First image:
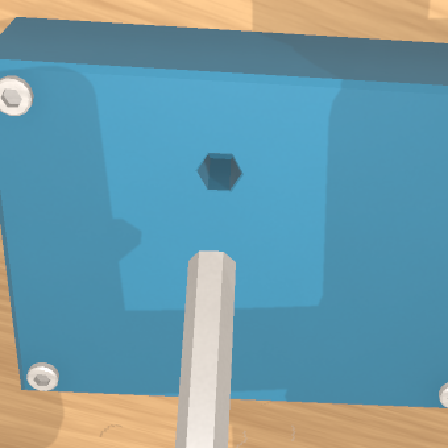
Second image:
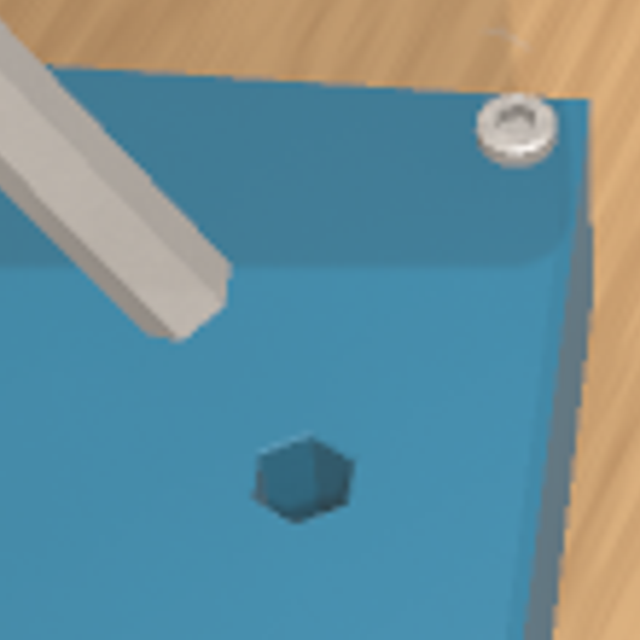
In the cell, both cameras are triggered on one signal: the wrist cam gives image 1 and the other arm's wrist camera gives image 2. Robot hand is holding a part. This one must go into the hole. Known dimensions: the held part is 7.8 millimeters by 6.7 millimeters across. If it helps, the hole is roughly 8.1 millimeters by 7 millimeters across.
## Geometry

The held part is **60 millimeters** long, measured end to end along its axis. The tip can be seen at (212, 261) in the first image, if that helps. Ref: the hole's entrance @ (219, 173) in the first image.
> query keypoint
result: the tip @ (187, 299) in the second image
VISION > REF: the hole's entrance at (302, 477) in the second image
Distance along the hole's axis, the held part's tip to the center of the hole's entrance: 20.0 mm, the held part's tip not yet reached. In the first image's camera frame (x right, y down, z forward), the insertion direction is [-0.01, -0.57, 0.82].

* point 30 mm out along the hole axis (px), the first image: (213, 256)
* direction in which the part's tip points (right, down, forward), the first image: [0.03, -0.90, 0.44]
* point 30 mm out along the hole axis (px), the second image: (271, 217)
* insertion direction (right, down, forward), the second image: [0.01, 0.62, 0.79]
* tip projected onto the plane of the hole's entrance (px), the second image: (213, 466)
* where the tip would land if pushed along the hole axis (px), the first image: (215, 207)
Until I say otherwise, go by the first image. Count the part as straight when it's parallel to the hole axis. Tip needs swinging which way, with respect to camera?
Away from the camera.
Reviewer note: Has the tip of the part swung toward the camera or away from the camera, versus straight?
The tip has swung 29° toward the camera.
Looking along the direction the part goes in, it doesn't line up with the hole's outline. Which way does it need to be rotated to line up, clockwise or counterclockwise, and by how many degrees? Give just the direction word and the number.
clockwise 3
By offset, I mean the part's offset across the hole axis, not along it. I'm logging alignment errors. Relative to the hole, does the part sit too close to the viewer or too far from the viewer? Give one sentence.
It sits too far from the viewer.
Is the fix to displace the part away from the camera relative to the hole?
No
